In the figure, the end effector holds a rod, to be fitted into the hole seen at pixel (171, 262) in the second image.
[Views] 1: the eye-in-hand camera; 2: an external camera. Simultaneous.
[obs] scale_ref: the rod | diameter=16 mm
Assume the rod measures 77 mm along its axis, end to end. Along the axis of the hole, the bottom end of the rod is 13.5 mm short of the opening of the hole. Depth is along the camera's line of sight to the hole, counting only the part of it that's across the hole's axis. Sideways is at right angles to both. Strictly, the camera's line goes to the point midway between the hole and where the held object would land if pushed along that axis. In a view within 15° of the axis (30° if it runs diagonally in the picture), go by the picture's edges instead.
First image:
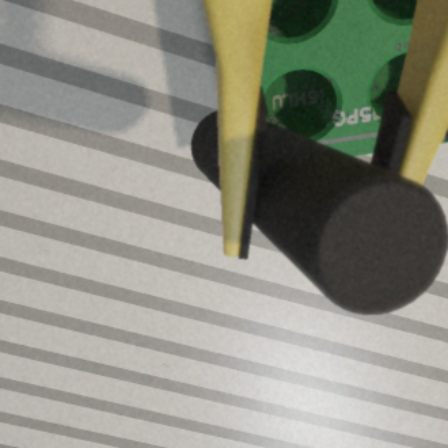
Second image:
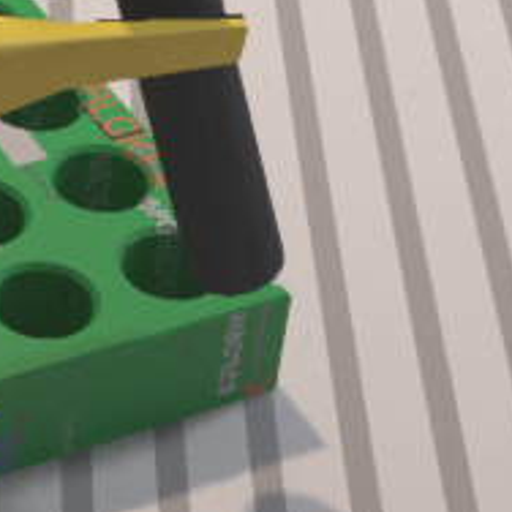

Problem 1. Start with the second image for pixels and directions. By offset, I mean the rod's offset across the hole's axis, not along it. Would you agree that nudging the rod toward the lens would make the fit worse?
Yes
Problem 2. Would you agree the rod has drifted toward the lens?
Yes
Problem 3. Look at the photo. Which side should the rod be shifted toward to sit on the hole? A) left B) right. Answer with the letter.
A
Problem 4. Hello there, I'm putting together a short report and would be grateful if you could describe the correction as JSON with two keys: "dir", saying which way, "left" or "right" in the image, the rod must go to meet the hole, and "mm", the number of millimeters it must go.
{"dir": "left", "mm": 11.2}
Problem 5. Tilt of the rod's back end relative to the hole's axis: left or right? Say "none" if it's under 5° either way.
left
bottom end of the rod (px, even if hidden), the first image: (226, 145)
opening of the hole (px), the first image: (299, 107)
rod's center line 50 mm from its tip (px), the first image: (300, 194)
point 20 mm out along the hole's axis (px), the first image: (317, 143)
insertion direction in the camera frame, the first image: [-0.01, -0.50, 0.87]
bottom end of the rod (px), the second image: (238, 267)
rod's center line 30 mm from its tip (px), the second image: (201, 125)
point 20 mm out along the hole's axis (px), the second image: (183, 172)
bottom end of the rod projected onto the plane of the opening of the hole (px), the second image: (228, 328)
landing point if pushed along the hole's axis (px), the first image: (221, 120)
